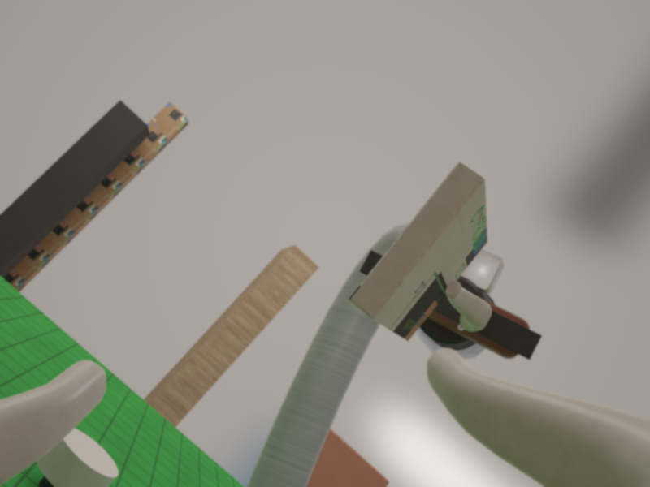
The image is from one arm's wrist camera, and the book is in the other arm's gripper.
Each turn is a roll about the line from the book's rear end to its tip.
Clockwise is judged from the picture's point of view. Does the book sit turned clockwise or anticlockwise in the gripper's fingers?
clockwise
